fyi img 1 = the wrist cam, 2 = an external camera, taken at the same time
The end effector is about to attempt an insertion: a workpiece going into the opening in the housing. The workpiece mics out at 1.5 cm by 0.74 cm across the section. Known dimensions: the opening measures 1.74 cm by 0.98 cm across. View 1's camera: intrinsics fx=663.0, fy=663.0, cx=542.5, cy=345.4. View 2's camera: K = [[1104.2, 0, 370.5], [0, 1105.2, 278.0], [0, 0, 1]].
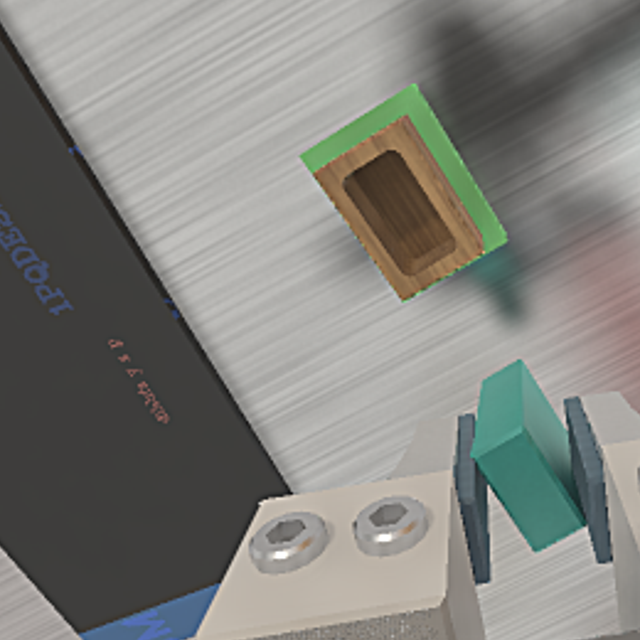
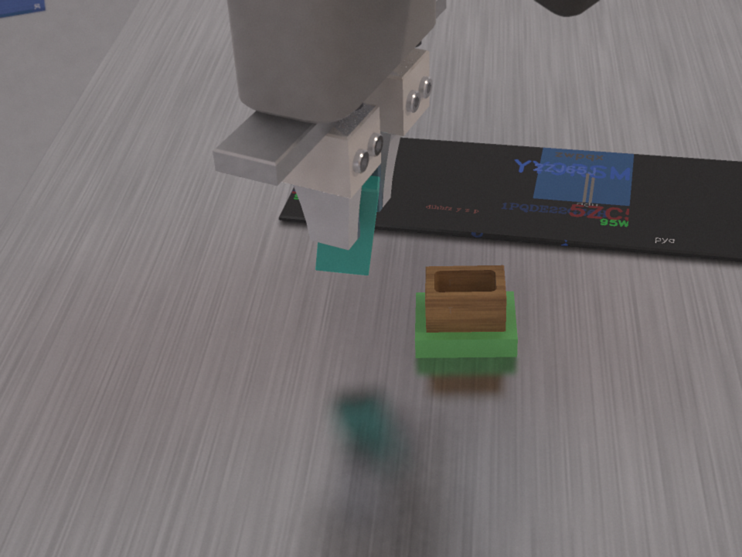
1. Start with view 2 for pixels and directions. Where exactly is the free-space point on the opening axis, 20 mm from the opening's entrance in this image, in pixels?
(464, 223)
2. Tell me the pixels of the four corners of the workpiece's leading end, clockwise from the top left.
(318, 256), (367, 261), (366, 275), (316, 270)
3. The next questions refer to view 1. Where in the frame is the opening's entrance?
(401, 215)
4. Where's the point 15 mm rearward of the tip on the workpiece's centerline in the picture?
(527, 444)
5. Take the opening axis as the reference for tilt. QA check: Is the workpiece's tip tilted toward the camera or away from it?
The tip is tilted 7.8° away from the camera.
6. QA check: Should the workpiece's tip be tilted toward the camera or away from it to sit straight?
The tip should be tilted 7.8° toward the camera.
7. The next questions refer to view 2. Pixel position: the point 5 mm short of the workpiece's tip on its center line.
(344, 252)
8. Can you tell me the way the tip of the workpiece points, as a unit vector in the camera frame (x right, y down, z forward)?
[-0.10, 0.77, 0.63]
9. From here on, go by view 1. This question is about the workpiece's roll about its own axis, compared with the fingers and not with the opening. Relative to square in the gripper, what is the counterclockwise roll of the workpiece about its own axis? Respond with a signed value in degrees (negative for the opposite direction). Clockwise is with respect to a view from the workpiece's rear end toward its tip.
+22.9
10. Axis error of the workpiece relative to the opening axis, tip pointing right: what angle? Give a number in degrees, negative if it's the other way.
+4.3
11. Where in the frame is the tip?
(525, 407)
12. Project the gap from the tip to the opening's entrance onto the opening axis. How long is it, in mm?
6.5 mm
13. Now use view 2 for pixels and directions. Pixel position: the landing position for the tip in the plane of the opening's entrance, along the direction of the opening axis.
(344, 284)
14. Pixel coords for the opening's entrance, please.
(465, 281)
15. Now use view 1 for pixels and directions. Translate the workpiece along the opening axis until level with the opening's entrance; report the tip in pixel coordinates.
(522, 389)
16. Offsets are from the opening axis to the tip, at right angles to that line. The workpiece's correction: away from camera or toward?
Toward the camera.
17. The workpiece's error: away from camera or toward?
Away from the camera.
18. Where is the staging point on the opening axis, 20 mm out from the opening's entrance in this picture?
(387, 248)
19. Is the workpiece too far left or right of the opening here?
right
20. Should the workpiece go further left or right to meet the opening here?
left
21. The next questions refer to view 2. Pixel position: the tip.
(342, 266)
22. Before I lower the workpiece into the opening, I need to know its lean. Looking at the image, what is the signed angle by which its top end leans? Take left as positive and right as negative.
-8.9°
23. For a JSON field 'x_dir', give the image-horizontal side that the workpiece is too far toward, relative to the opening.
left
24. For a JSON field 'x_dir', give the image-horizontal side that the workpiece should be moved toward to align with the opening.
right
